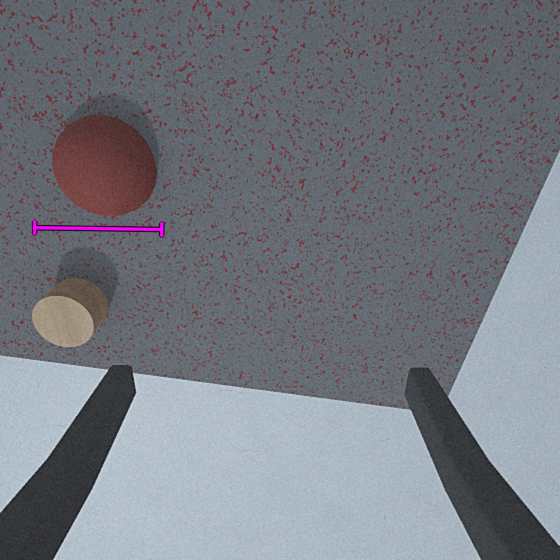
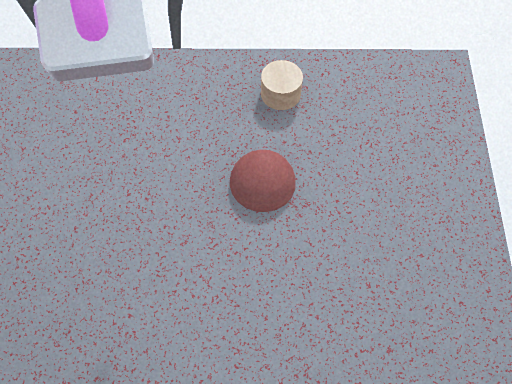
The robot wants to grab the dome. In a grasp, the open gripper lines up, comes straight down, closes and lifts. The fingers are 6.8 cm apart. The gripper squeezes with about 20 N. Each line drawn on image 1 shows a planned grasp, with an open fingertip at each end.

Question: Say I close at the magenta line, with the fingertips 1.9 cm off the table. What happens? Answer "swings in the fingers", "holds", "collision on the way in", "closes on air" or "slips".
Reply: closes on air
